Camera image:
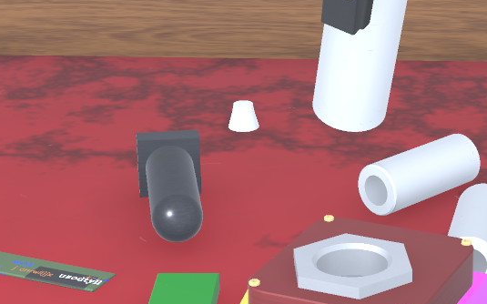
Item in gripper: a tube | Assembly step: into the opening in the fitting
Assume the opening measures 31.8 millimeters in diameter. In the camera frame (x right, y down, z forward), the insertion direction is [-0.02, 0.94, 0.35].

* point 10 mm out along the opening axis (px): (352, 239)
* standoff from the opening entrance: 73.8 mm

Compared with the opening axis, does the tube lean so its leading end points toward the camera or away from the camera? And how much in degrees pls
away, 20°

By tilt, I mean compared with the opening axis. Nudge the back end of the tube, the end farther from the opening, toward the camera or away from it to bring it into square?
Away from it
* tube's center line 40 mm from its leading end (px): (362, 31)
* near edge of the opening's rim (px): (352, 275)

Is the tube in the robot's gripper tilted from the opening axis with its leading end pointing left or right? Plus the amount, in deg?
left, 7°
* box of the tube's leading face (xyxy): [312, 84, 385, 131]
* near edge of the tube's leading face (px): (347, 131)
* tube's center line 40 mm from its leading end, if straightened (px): (349, 16)

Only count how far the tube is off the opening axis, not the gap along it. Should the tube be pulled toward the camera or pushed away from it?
pushed

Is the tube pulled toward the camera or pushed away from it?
pulled
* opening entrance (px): (352, 259)
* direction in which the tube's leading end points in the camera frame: [-0.17, 0.76, 0.63]
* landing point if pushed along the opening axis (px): (349, 266)
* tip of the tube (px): (349, 107)
